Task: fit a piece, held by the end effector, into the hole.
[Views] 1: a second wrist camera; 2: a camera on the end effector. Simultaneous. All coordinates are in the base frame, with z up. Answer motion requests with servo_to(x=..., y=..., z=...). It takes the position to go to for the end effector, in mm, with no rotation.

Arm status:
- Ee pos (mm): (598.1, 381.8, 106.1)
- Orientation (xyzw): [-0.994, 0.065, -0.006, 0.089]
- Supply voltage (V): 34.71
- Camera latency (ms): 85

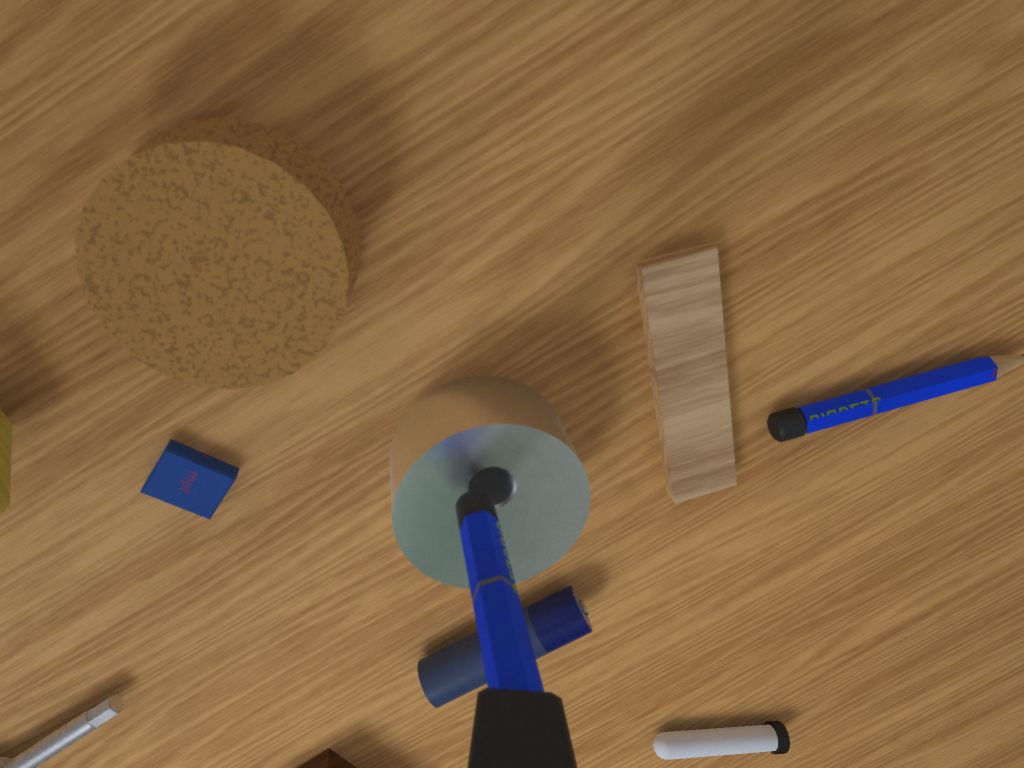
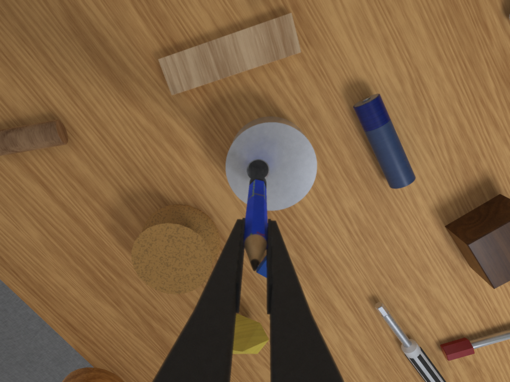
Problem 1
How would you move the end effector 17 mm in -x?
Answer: servo_to(x=581.1, y=381.8, z=106.1)
